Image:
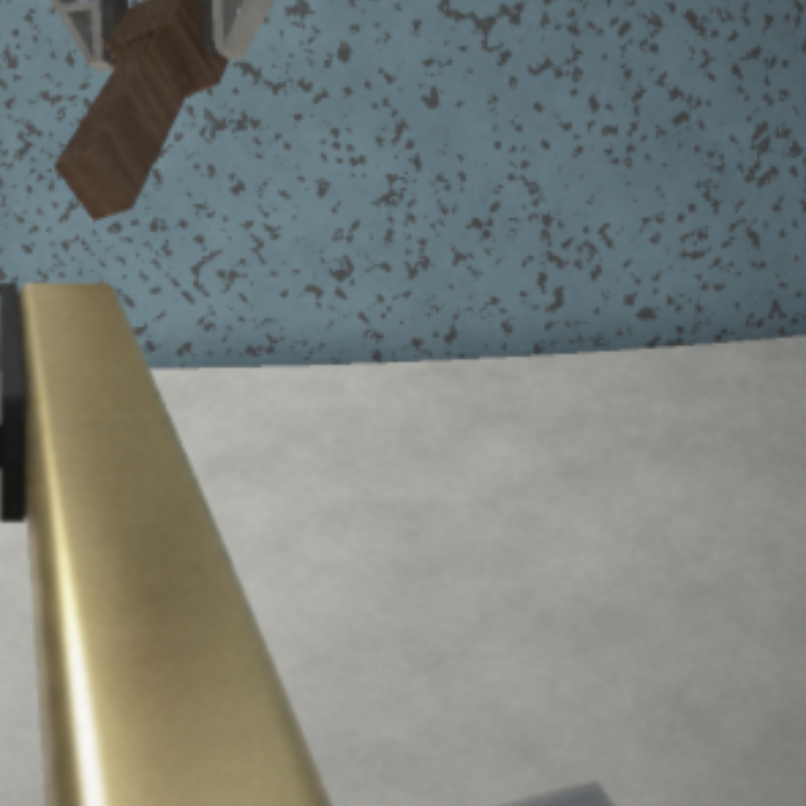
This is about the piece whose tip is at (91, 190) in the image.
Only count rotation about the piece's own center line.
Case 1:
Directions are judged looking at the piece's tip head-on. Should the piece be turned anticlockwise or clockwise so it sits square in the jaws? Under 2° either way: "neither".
clockwise
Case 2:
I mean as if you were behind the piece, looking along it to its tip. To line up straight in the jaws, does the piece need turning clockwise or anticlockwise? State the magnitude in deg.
16° anticlockwise
